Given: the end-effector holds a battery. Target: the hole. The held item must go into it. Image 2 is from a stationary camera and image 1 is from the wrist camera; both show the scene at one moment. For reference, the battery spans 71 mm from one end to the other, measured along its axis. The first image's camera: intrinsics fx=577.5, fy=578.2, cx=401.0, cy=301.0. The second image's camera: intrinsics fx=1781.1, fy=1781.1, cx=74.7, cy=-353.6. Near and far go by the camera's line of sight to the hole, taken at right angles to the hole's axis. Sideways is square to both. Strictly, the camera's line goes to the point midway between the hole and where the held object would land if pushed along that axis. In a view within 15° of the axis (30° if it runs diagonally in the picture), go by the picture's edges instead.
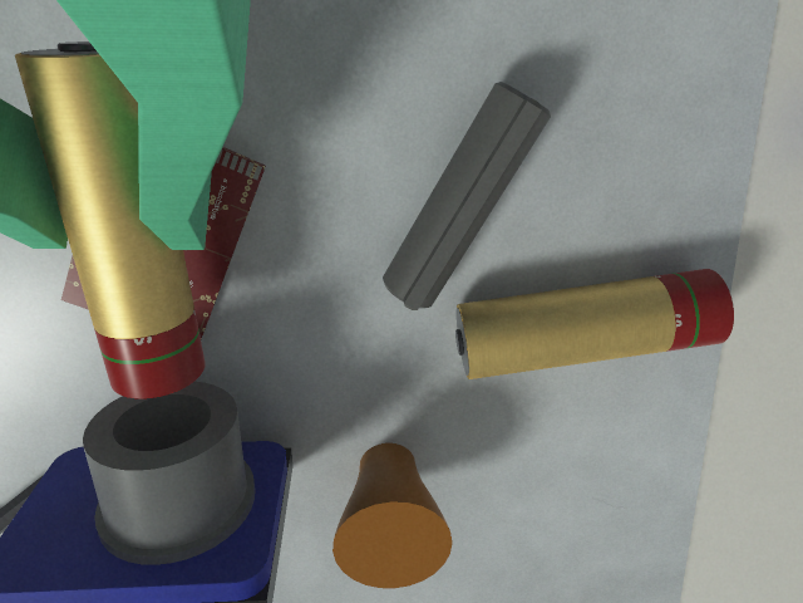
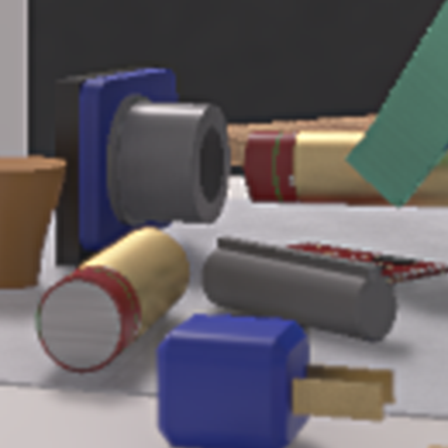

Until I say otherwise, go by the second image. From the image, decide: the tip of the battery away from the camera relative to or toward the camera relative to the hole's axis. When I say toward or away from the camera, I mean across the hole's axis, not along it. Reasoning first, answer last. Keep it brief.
The second image: tip at (253, 167), hole at (211, 164)
The first image: tip at (159, 372), hole at (163, 420)
Let g be the gap along the axis, d the offset away from the second image's camera, and s the offset downward in the second image
s ≈ 0.2 mm
In the second image it looks 12.6 mm out along the axis: 0.94 g + 0.34 d = 12.6
In the first image it looks 1.2 mm across the axis (right is positive): -0.87 d + 0.5 s = 1.2
Solving: g = 13.9 mm, d = -1.3 mm
Final answer: toward

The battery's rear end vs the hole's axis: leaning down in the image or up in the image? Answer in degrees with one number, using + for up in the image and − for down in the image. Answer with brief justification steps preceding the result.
Tip at (253, 167)
50 mm back along its center line: (417, 170)
If it were straight, that would be at (416, 176)
The difference has a component of 6.2 px up in the image
At about 3.57 px/mm, that's 6.2 / 3.57 = 1.7 mm
Its rear end leans asin(1.7 / 50) = 2° that way, so its tip points down in the image
Final answer: +2

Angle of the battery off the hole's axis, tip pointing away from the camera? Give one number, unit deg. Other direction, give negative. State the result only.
-1
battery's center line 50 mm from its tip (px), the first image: (108, 161)
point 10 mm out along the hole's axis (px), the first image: (156, 386)
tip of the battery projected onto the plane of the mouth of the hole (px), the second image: (210, 165)
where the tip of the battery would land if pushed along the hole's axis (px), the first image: (168, 420)

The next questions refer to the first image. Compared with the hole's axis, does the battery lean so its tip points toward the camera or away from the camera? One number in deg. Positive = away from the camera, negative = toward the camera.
+1
